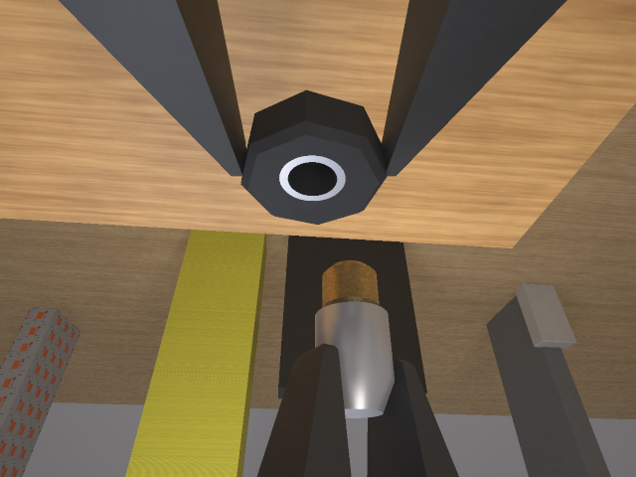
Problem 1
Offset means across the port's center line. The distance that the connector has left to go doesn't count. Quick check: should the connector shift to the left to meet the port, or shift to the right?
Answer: It should shift to the left.
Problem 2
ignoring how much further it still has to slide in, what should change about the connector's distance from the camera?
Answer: make it closer
